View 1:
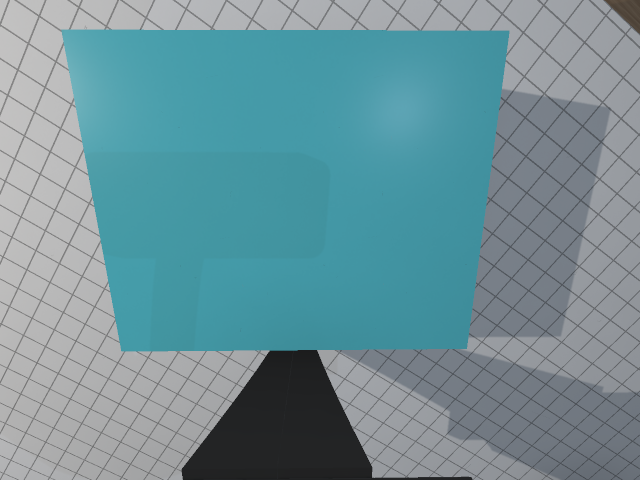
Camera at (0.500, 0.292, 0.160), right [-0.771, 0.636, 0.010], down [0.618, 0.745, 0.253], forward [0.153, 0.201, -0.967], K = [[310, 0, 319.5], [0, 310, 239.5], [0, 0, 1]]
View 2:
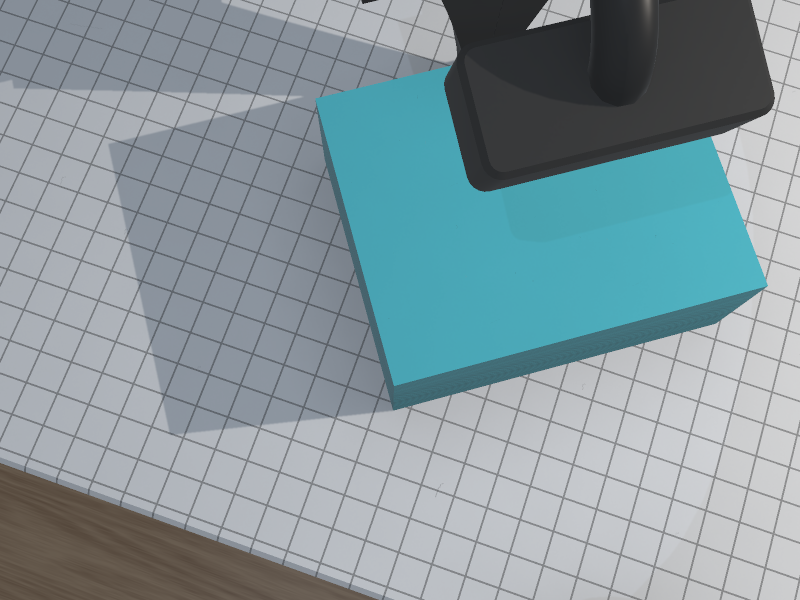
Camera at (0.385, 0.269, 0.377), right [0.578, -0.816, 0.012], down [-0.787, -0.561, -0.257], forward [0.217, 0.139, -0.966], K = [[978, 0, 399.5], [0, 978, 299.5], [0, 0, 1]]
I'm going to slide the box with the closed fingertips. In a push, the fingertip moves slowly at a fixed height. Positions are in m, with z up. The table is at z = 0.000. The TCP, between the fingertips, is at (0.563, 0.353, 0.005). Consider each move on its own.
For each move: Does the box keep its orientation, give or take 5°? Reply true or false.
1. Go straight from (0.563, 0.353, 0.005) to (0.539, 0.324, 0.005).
true
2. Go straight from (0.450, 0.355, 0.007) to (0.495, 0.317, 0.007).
true
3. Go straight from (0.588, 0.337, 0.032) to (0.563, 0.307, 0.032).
false
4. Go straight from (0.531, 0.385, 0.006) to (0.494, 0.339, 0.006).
false
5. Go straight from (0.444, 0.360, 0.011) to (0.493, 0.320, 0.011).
true
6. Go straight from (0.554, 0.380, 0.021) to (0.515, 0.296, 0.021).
true
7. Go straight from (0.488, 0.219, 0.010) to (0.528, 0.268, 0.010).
false
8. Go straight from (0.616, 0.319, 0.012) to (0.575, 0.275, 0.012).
false
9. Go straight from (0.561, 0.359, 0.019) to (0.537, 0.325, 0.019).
true
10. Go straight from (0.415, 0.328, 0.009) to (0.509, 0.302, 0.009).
true
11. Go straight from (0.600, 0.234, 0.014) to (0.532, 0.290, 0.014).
true
